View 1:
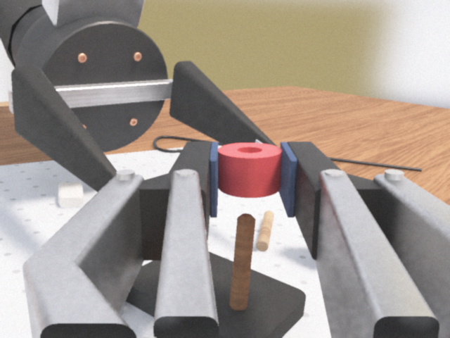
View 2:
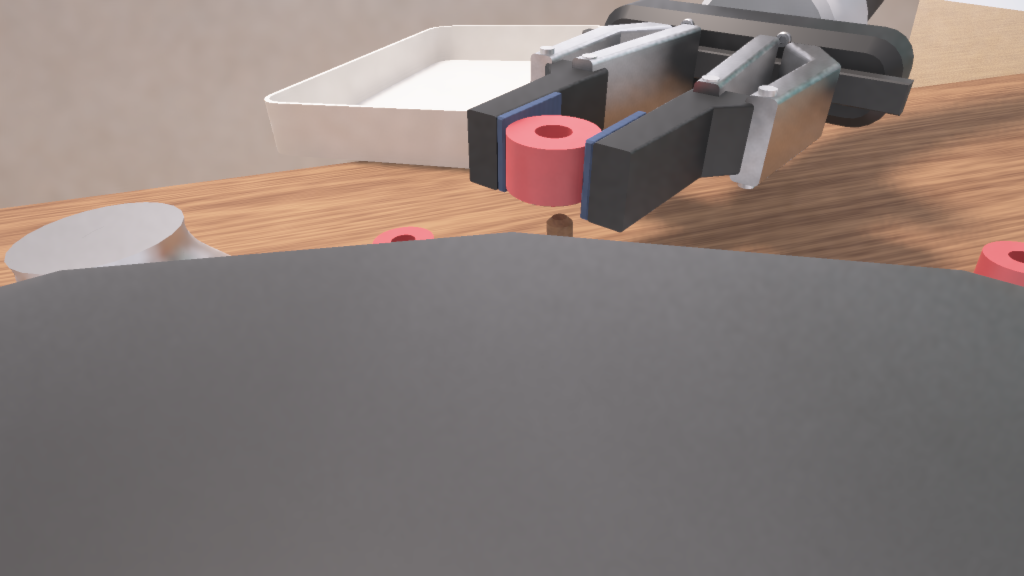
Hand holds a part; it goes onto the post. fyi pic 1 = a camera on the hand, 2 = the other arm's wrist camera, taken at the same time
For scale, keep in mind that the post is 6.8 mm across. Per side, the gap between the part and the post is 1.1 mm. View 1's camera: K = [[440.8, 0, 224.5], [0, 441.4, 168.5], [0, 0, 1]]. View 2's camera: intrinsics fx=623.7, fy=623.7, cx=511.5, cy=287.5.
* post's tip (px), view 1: [246, 215]
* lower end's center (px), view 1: [249, 187]
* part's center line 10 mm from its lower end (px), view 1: [249, 161]
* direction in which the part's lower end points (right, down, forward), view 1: [0.00, 0.96, 0.28]
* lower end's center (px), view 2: [551, 186]
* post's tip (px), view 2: [559, 216]
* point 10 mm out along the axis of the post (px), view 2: [558, 180]
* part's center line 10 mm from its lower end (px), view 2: [553, 147]
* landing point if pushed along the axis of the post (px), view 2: [552, 221]
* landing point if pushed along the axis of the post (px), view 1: [246, 212]
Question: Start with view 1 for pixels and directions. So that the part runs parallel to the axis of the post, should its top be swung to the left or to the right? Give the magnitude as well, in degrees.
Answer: right, 4 degrees
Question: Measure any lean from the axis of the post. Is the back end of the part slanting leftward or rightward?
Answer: It slants leftward.
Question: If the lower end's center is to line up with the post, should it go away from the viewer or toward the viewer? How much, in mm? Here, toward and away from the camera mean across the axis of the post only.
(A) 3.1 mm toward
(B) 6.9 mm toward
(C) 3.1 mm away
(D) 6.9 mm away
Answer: A
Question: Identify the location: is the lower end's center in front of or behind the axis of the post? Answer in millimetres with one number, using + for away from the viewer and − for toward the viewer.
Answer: 3.1
